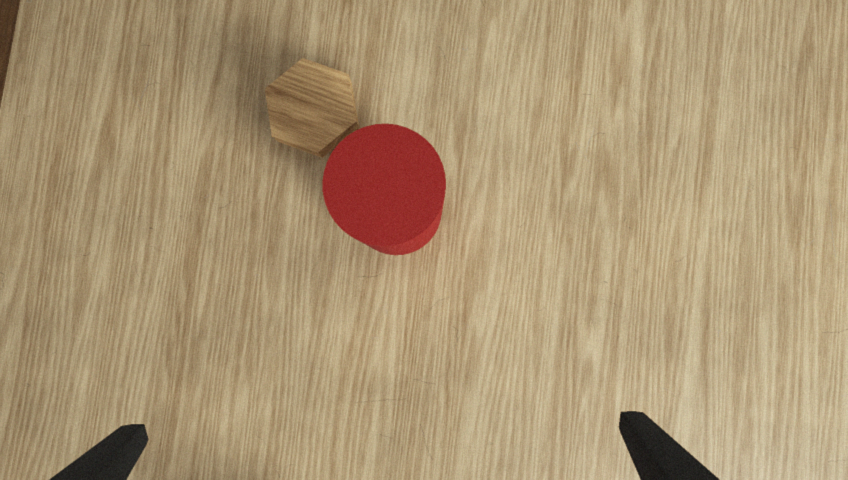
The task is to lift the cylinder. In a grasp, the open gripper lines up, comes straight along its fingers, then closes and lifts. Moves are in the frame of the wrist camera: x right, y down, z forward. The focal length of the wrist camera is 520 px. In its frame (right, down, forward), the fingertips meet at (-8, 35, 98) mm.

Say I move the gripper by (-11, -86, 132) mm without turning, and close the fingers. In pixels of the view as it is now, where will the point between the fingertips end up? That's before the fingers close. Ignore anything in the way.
(381, 125)

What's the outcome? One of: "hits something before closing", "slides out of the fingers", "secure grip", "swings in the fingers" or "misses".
slides out of the fingers

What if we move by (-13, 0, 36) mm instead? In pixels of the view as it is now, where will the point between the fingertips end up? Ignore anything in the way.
(341, 375)

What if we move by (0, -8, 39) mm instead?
(393, 343)

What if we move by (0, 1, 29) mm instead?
(391, 388)

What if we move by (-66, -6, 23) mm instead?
(104, 364)

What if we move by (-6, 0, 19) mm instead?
(361, 397)

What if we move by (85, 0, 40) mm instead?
(715, 371)
